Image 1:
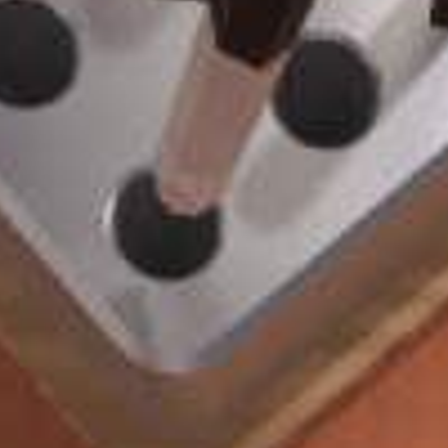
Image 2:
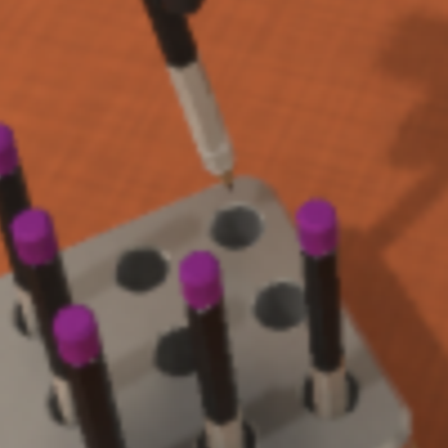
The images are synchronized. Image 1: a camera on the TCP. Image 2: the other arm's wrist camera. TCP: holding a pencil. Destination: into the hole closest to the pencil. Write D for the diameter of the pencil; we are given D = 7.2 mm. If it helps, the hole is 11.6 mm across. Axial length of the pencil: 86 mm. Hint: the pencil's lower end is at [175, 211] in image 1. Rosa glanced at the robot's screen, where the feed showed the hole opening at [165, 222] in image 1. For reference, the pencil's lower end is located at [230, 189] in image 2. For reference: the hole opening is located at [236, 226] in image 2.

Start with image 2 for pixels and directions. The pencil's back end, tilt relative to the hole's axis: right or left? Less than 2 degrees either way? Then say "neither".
left
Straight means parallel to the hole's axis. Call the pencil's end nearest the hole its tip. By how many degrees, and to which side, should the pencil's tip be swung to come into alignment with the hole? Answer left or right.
9 degrees, left
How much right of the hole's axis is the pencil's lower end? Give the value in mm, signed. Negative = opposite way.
0
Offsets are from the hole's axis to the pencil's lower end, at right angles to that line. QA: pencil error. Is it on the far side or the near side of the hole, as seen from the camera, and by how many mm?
Far side, 3 mm
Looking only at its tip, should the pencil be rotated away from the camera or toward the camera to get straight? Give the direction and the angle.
Away from the camera, 4°
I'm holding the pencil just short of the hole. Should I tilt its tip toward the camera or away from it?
Away from the camera.
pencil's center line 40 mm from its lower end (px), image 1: [249, 27]
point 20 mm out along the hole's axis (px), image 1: [158, 143]
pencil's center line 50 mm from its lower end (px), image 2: [170, 24]
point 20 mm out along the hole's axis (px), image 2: [229, 167]
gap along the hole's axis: 9 mm
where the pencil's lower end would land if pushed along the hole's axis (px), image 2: [234, 216]
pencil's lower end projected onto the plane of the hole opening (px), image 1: [177, 245]
